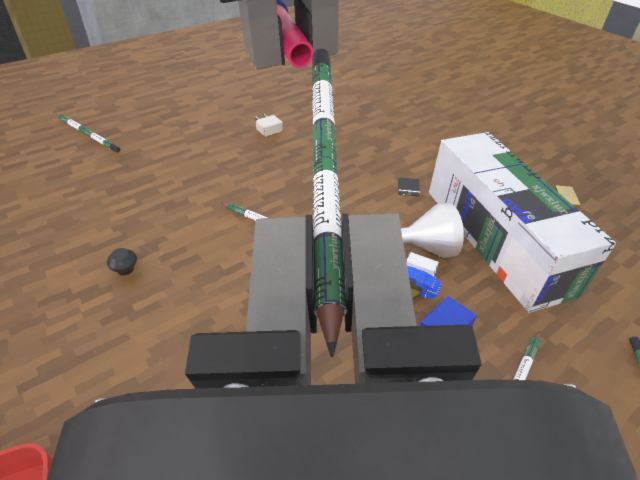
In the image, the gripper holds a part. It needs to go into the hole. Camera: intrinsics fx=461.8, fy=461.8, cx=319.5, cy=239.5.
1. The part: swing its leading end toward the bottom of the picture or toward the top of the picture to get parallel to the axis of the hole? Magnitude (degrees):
0.6° down
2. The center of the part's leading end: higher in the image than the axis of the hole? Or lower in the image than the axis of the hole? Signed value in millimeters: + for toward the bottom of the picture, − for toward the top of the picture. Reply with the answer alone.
-6
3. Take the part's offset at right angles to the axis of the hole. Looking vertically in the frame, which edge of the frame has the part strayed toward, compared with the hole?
The top edge
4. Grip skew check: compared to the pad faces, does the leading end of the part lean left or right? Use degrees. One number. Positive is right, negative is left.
0.0
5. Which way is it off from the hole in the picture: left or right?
Right
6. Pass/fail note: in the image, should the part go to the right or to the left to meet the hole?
To the left
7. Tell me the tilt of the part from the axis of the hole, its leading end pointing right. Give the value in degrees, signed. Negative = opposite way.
17.5
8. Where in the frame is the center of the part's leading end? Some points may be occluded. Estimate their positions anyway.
[321, 56]
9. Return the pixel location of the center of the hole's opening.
[300, 54]
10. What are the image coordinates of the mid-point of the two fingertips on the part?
[327, 241]
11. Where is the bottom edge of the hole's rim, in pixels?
[301, 65]
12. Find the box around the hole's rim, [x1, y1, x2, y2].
[290, 44, 311, 65]
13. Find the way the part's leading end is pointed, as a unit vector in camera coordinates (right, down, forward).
[-0.01, -0.73, 0.68]
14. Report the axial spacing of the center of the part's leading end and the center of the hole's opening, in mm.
17
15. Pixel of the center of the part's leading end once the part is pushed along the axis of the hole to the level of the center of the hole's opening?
[309, 40]
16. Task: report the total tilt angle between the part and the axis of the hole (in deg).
17.6
